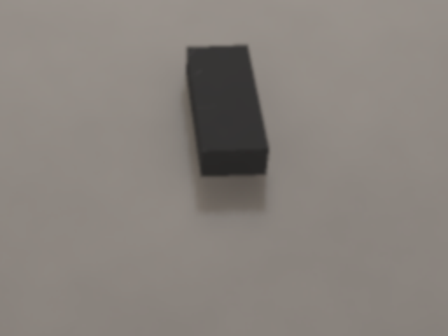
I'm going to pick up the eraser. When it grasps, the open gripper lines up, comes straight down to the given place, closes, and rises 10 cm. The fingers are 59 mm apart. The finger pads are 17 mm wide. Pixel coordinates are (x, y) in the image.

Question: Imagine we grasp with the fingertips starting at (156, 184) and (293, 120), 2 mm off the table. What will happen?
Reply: It's held firmly, and lifts cleanly.
